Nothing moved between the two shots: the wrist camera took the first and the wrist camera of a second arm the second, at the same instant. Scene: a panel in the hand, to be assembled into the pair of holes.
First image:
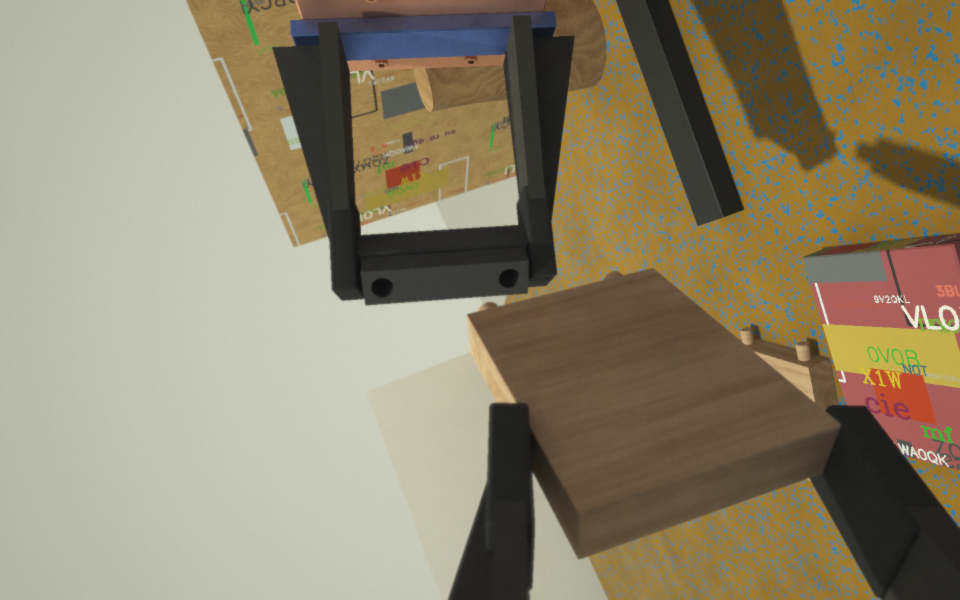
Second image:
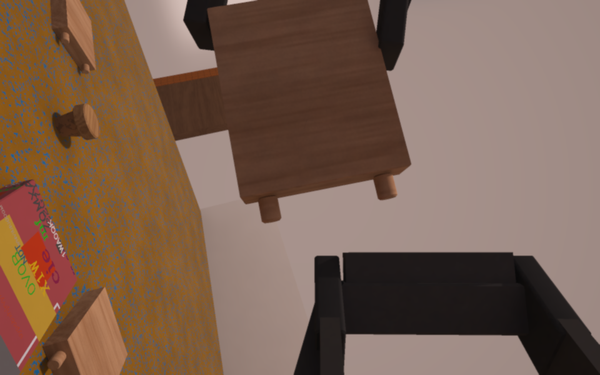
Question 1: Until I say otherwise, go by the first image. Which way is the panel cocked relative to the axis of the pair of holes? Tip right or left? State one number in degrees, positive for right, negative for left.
-11
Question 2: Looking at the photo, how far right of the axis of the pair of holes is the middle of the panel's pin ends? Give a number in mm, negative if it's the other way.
29
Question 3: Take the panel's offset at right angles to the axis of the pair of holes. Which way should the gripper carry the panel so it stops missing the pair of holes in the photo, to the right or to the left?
It should carry it to the left.
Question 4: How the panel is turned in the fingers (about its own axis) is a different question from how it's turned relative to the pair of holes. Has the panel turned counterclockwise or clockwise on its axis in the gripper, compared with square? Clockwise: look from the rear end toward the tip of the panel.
counterclockwise
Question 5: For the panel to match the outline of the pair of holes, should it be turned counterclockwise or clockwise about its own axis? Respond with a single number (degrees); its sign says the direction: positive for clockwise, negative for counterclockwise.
4
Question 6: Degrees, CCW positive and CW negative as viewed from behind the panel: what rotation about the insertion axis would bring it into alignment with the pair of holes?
-4°
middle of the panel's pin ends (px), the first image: (551, 295)
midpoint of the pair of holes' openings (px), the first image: (446, 283)
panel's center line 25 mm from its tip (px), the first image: (590, 342)
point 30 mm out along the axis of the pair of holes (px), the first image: (453, 338)
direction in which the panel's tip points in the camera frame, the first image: [-0.31, -0.49, 0.81]
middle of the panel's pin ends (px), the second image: (330, 209)
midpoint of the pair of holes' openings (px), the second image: (423, 252)
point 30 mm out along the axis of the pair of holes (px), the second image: (417, 162)
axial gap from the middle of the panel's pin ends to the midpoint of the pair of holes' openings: 14 mm
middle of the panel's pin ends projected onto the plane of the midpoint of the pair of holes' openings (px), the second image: (331, 252)
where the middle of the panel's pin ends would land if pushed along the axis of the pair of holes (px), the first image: (541, 272)
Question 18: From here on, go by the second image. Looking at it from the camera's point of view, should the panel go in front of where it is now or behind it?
behind
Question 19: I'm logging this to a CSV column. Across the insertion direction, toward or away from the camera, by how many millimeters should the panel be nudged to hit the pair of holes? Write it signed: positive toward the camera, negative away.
-6
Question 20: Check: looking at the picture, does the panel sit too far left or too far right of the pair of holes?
Too far left
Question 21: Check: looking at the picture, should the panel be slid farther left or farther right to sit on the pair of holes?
Farther right
